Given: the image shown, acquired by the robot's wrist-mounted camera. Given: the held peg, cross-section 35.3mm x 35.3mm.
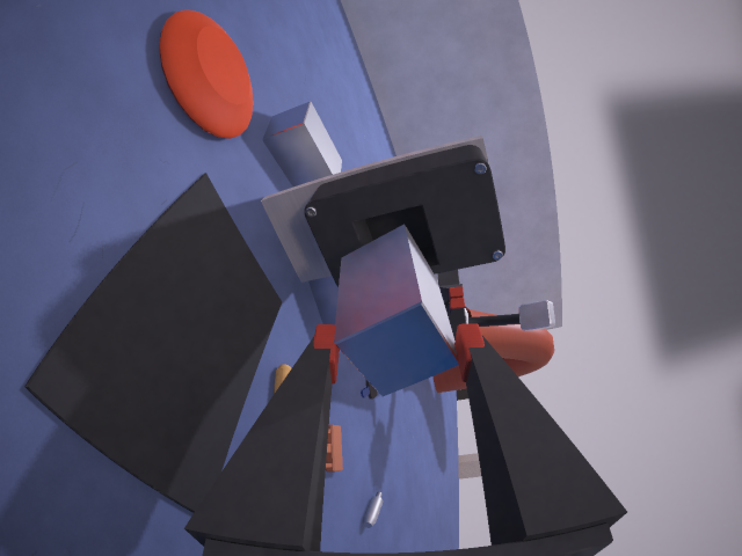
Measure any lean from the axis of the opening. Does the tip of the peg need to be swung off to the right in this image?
Yes.

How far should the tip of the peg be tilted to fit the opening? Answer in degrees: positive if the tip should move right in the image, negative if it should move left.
+8°

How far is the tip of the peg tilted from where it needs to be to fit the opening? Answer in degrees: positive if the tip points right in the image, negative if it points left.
-8°

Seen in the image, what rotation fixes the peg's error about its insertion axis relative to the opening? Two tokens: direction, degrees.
clockwise 12

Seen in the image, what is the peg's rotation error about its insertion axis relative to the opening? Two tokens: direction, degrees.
anticlockwise 12

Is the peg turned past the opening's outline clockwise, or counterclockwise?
counterclockwise

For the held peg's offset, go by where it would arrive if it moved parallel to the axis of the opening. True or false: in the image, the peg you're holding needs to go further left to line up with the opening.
False

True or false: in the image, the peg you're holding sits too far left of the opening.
True

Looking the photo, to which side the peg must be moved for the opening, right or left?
Right

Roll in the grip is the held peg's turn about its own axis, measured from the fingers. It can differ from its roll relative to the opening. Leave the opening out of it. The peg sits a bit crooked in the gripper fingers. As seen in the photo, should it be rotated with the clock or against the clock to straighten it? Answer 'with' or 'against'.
with

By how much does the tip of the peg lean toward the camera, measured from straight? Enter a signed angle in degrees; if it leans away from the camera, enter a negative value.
-4°

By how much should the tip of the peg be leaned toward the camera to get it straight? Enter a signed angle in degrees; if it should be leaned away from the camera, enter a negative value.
4°

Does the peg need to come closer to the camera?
No.
